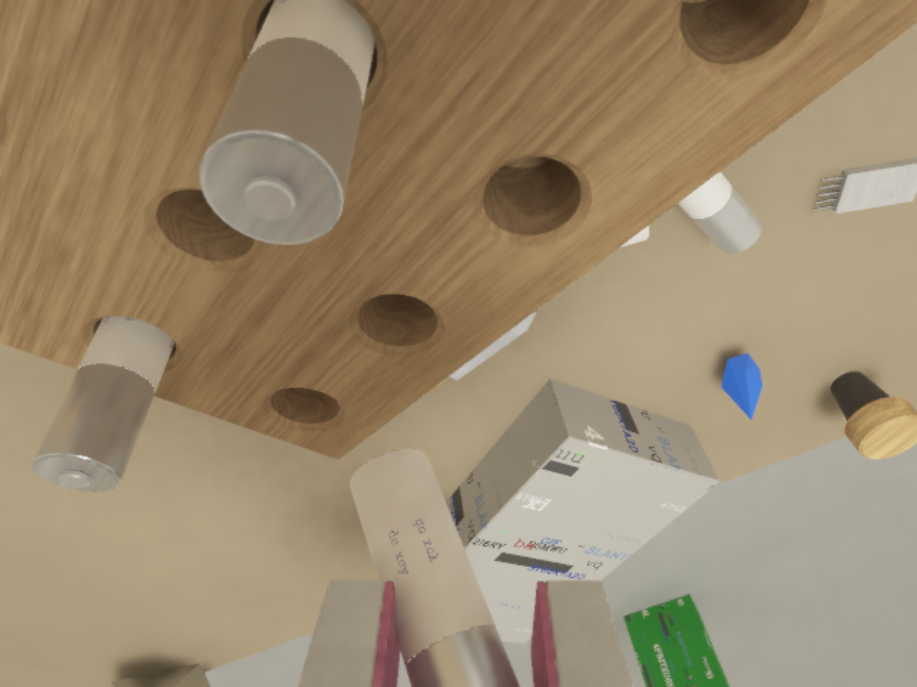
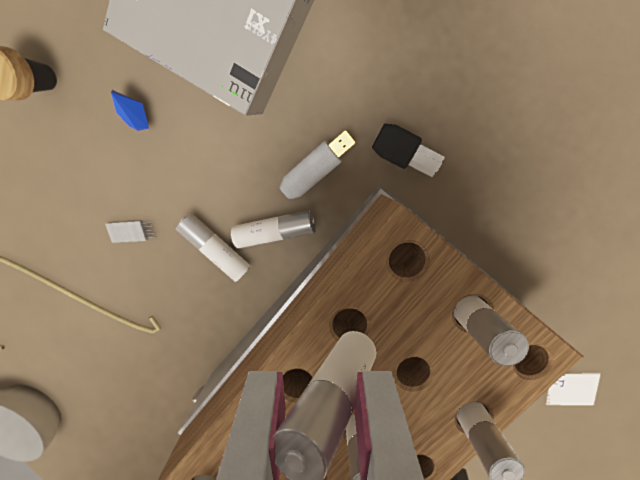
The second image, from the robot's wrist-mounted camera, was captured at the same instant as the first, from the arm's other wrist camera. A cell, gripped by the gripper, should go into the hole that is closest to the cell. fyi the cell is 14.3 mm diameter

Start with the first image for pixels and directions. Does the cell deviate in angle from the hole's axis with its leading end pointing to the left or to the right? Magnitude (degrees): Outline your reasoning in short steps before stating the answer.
Leading end at (388, 470)
30 mm back along its center line: (450, 643)
If it were straight, that would be at (372, 658)
The difference has a component of 76.1 px to the right
At about 6.83 px/mm, that's 76.1 / 6.83 = 11.1 mm
Its tail end leans asin(11.1 / 30) = 22° that way, so its leading end points to the left
=> 22° left
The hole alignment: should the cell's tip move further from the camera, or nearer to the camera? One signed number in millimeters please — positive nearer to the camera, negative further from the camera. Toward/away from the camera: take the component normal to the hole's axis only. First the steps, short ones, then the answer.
The first image: leading end at (388, 470), hole at (397, 326)
The second image: leading end at (357, 349), hole at (350, 326)
Let g be the gap along the axis, d the offset away from the first image's camera, and s the offset to the right in the first image
s ≈ 0.9 mm
In the first image it looks 25.4 mm out along the axis: 0.76 g + 0.65 d = 25.4
In the second image it looks 8.3 mm out along the axis: 0.47 g - 0.84 d - 0.28 s = 8.3
Solving: g = 28.5 mm, d = 5.8 mm
=> 5.8
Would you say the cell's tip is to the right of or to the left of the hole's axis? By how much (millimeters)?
0.9 mm right
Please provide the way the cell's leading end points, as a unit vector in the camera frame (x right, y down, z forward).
[-0.37, -0.72, 0.59]
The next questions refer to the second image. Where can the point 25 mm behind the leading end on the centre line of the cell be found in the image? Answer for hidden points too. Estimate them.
(334, 391)
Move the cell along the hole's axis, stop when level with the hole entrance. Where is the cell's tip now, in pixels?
(350, 314)
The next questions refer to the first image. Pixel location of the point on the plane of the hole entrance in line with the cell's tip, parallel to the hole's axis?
(399, 345)
